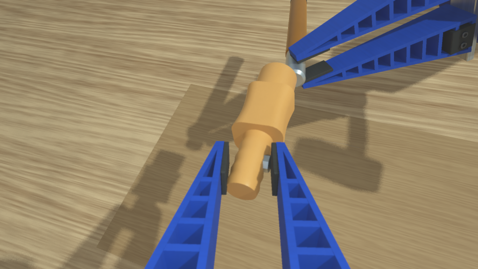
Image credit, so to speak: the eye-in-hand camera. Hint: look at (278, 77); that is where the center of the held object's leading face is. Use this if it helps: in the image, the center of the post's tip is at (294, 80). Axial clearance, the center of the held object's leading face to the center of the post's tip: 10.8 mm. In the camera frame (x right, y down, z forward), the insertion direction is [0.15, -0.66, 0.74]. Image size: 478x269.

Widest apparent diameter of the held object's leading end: 38 px
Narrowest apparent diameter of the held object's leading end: 28 px
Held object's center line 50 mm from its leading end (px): (257, 141)
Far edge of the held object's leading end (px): (277, 91)
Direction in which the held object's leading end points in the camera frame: [0.28, -0.75, 0.59]
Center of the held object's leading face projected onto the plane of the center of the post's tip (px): (279, 68)
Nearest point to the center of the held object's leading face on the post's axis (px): (294, 89)
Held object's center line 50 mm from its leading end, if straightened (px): (271, 131)
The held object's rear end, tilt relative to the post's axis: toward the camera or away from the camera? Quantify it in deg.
Away, 9.6°
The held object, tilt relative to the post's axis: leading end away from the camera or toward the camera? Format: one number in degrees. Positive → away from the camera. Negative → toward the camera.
-9.6
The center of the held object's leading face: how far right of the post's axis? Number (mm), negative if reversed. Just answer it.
-10
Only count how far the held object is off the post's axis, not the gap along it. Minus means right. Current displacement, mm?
10 mm
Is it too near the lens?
Yes
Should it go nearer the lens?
No
